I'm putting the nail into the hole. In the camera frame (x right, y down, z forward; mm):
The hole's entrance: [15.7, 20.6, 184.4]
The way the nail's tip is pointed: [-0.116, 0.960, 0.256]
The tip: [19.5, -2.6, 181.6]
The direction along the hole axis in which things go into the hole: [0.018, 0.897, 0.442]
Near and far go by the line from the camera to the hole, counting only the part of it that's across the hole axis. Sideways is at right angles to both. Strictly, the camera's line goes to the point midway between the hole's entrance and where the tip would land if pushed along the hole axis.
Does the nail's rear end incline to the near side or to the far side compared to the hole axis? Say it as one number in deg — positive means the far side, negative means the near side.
12.0

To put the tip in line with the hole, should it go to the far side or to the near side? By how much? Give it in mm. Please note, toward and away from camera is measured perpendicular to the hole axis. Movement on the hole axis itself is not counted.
Near side, 8.2 mm

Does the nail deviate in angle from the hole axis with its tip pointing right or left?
Left

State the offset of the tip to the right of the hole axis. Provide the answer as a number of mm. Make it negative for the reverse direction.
3.4
